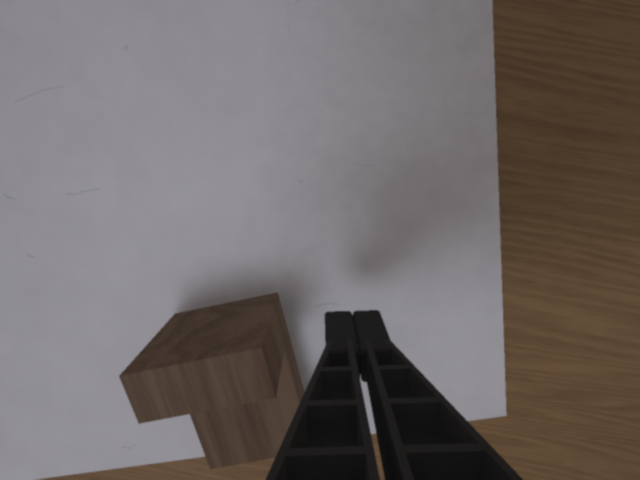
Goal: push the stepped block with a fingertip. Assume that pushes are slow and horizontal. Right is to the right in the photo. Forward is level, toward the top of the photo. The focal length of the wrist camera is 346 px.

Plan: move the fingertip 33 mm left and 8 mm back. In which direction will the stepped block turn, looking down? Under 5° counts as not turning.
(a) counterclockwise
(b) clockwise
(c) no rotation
a

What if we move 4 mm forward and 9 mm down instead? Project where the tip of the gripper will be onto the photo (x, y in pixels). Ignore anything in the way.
(350, 302)

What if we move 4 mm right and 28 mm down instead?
(356, 293)
